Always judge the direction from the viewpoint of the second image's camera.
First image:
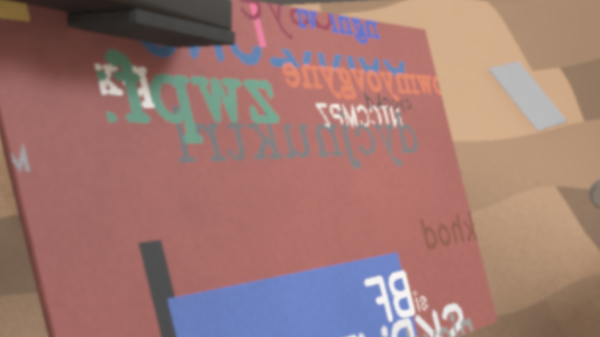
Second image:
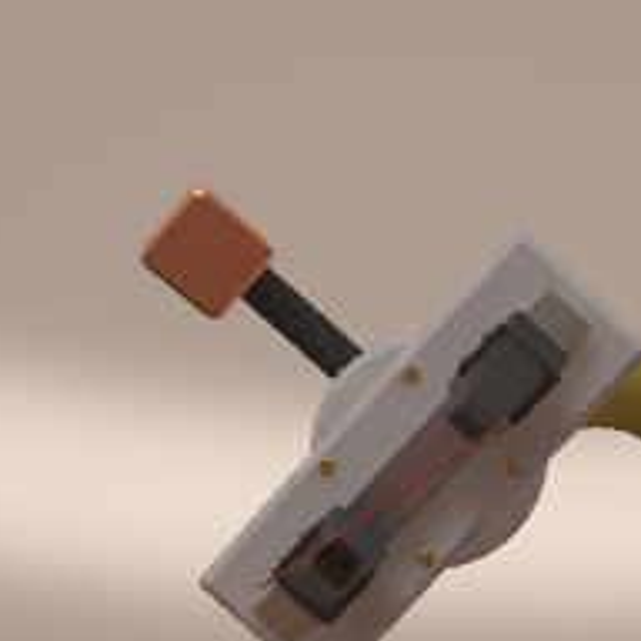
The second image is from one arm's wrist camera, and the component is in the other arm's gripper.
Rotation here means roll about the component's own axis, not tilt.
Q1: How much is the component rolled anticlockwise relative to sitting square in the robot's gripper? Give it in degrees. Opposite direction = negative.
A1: -13
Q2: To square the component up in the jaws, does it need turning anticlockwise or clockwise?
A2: Anticlockwise
